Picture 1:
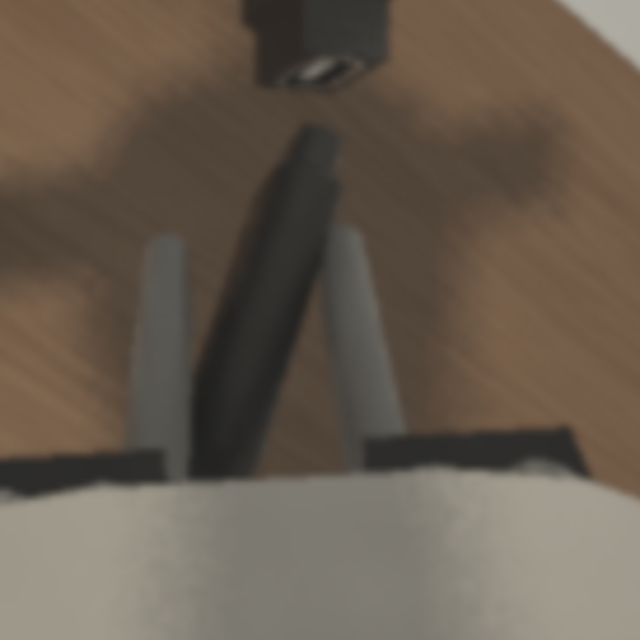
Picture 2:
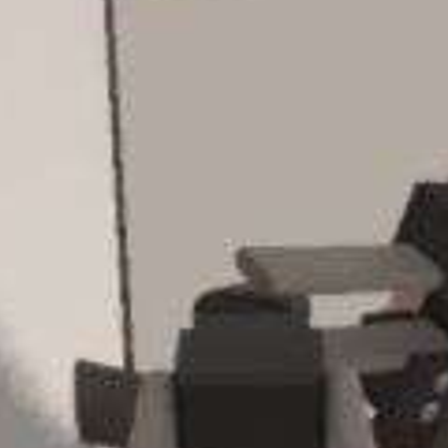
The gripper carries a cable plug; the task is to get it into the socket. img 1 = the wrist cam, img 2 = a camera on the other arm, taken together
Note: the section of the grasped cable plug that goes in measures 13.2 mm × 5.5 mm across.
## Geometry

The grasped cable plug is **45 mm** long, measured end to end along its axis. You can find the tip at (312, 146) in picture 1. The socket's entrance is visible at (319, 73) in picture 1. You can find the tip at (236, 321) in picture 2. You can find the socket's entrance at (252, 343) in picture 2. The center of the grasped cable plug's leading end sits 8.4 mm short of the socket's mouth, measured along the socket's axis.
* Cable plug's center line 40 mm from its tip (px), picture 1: (208, 465)
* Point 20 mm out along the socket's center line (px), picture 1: (319, 238)
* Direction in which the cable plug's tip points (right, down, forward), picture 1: [0.30, -0.85, 0.43]
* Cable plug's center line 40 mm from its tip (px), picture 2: (268, 305)
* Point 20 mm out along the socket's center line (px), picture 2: (253, 294)
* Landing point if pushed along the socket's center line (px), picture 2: (235, 343)
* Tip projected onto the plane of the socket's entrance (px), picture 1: (312, 79)
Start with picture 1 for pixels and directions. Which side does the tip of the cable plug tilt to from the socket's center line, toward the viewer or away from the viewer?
Away
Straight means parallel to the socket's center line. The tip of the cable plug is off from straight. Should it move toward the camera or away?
toward
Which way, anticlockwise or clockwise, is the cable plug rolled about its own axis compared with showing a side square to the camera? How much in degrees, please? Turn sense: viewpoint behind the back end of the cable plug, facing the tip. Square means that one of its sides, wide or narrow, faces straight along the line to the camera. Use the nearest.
Clockwise, 8 deg
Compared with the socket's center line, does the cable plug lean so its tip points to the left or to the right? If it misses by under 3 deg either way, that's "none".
Right
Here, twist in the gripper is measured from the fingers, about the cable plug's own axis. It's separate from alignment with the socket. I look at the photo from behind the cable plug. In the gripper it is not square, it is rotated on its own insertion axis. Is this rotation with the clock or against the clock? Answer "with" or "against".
with
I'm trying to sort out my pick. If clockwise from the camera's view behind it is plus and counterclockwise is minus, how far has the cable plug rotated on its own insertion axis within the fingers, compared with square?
14°
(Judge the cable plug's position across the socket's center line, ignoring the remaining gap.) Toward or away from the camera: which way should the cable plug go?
Toward the camera
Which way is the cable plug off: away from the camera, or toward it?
away
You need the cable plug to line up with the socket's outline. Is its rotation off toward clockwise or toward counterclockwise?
It's off toward counterclockwise.
